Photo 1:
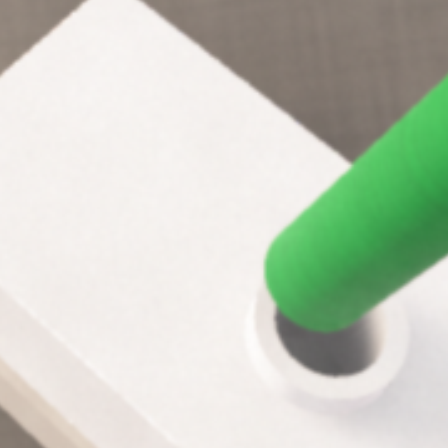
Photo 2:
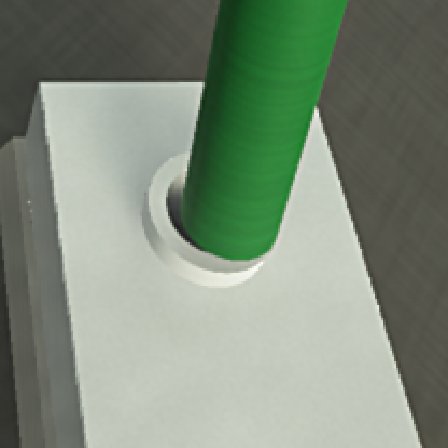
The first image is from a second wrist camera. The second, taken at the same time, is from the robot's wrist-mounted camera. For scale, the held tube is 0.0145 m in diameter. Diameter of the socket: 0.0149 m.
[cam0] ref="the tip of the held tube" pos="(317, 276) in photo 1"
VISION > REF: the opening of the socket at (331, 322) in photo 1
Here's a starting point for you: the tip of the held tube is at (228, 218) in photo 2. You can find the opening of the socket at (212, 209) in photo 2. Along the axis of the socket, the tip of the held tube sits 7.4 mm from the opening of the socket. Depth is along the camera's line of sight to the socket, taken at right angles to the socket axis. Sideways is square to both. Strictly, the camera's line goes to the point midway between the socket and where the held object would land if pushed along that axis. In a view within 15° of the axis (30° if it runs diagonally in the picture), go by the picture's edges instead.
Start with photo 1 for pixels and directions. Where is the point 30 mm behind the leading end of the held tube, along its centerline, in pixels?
(422, 190)
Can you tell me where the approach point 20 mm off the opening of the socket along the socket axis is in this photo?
(366, 259)
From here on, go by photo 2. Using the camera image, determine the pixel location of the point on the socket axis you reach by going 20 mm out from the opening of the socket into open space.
(245, 154)
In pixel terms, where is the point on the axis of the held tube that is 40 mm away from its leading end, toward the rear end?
(271, 42)
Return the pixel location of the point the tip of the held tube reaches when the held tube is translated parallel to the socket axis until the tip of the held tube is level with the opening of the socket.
(216, 236)
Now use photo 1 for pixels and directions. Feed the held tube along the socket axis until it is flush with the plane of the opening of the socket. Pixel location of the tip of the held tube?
(305, 299)
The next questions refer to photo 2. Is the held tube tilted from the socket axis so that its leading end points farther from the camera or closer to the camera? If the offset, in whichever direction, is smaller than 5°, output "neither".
closer
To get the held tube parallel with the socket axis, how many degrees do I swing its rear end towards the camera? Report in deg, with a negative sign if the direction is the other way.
6
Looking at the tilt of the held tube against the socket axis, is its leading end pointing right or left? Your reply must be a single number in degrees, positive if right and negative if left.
10
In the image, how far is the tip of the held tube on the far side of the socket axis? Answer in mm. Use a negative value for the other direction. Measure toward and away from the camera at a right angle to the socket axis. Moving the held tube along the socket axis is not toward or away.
-3.6
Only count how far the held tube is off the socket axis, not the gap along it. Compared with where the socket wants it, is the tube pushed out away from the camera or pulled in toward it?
Pulled in
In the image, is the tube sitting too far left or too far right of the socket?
Right
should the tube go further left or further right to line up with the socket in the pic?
further left
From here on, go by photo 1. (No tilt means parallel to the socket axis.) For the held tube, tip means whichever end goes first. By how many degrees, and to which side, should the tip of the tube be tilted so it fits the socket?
12° to the right
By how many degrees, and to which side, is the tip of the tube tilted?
12° to the left
